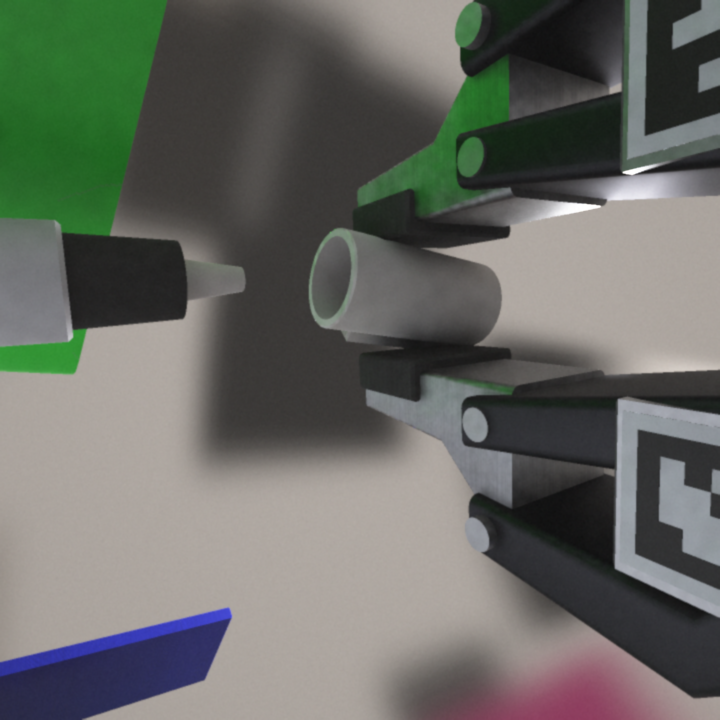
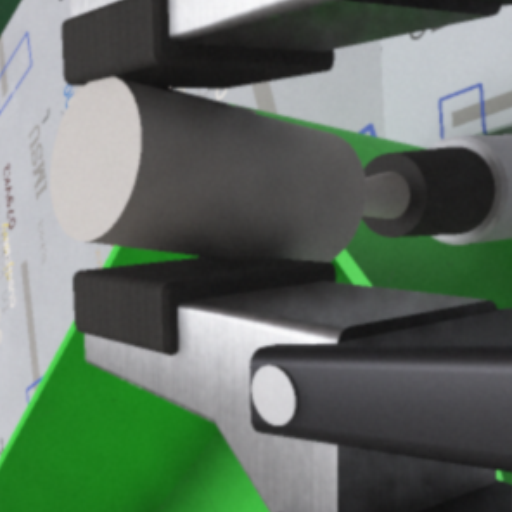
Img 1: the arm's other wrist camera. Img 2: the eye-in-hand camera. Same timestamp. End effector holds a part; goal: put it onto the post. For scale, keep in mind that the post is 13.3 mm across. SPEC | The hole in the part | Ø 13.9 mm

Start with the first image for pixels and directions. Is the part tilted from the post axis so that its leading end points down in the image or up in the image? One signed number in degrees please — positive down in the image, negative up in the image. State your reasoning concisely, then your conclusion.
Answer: Leading end at [330, 278]
30 mm back along its center line: [463, 303]
If it were straight, that would be at [464, 275]
The difference has a component of 27.8 px down in the image
At about 5.08 px/mm, that's 27.8 / 5.08 = 5.5 mm
Its rear end leans asin(5.5 / 30) = 11° that way, so its leading end points up in the image
So: -11
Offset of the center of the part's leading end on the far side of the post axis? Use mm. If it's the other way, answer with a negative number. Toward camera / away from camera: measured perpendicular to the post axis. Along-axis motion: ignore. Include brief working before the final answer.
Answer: The first image: leading end at [330, 278], post at [241, 279]
The second image: leading end at [310, 201], post at [342, 198]
Let g be the gap along the axis, d the offset away from the first image's camera, and s the offset downward in the first image
s ≈ 0.0 mm
In the first image it looks 14.3 mm out along the axis: 0.95 g - 0.3 d = 14.3
In the second image it looks 3.6 mm out along the axis: 0.66 g + 0.75 d = 3.6
Solving: g = 13.0 mm, d = -6.6 mm
So: -6.6
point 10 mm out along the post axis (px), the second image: [289, 202]
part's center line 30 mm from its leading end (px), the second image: [106, 161]
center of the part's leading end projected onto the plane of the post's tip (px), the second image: [381, 195]
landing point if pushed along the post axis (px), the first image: [254, 279]
